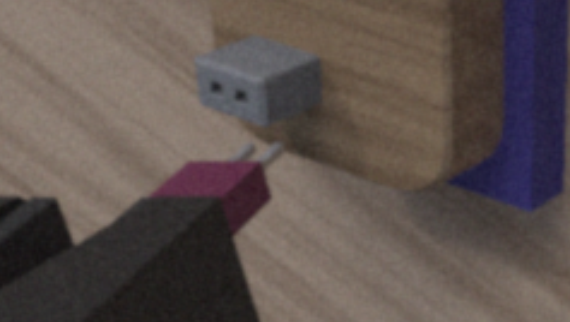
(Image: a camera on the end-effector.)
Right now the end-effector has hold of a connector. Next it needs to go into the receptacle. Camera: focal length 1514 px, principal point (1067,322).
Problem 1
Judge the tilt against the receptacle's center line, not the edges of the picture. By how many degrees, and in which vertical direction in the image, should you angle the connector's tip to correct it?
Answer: 10° down
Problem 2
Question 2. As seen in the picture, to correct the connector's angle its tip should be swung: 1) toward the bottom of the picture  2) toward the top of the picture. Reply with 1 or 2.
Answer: 1
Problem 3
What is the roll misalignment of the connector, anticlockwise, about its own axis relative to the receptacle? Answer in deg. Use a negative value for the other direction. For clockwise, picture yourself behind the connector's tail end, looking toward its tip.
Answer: 11
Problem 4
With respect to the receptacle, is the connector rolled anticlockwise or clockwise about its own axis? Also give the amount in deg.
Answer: Anticlockwise, 11°
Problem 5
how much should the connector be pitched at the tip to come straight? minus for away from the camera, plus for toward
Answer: +14°
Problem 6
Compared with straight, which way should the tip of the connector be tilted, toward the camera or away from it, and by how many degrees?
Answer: Toward the camera, 14°
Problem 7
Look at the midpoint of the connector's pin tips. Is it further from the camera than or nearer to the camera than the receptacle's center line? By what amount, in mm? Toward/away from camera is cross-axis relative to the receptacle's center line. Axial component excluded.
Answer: Nearer, 1.3 mm
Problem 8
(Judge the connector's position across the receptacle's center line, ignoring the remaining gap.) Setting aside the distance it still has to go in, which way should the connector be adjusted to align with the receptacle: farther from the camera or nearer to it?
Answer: Farther
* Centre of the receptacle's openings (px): (228,93)
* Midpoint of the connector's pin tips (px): (265,147)
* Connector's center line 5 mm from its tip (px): (239,171)
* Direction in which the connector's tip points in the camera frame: [0.00, -0.52, 0.86]
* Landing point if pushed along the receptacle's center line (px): (271,144)
